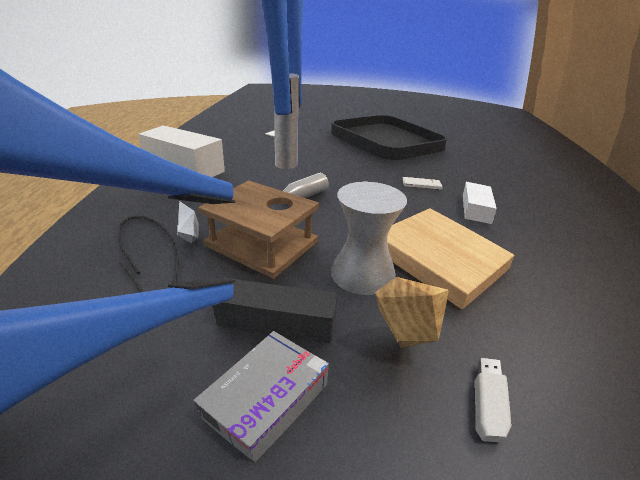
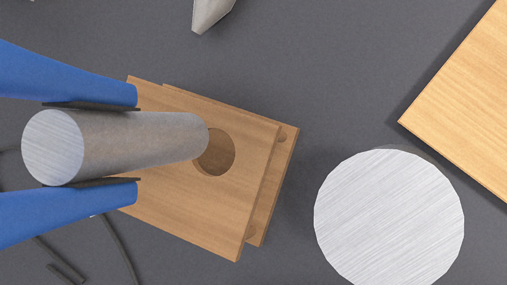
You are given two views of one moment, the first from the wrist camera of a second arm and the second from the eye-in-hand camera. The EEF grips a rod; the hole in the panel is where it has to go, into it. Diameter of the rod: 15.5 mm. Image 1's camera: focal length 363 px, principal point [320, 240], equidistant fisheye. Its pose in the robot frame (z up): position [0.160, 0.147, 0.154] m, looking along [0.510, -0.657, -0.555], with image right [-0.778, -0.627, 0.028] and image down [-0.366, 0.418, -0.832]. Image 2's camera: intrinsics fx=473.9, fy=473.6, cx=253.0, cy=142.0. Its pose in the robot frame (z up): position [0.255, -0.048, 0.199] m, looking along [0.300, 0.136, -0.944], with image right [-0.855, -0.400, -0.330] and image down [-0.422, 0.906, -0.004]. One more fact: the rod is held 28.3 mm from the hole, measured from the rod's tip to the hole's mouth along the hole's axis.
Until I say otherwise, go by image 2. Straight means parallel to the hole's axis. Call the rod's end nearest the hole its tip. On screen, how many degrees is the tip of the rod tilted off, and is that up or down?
3.0°, up
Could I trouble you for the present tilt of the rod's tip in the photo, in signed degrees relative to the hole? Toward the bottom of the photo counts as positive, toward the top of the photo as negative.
-3.0°
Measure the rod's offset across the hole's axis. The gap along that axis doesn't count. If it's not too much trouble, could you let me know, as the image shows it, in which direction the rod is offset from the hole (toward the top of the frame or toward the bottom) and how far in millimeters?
Toward the top of the frame, 5.6 mm
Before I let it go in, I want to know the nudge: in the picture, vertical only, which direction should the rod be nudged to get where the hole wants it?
Down
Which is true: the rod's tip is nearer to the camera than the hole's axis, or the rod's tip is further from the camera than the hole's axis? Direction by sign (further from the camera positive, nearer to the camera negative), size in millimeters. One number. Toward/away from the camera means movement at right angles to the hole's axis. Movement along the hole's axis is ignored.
-3.8
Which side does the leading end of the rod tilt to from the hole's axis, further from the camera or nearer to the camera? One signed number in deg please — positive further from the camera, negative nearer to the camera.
1.1
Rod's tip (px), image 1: [286, 164]
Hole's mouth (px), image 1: [279, 203]
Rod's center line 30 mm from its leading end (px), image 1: [286, 122]
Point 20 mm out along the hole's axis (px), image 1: [278, 177]
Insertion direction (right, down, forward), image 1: [-0.03, 0.83, 0.55]
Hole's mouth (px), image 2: [212, 152]
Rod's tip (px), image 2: [187, 136]
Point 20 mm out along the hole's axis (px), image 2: [188, 153]
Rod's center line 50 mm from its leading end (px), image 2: [87, 144]
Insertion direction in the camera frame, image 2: [0.33, 0.00, 0.94]
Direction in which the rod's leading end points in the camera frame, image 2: [0.31, -0.05, 0.95]
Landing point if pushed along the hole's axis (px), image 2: [221, 137]
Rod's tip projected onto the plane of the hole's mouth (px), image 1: [287, 200]
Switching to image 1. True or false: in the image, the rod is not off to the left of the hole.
True
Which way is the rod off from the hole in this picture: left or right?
right
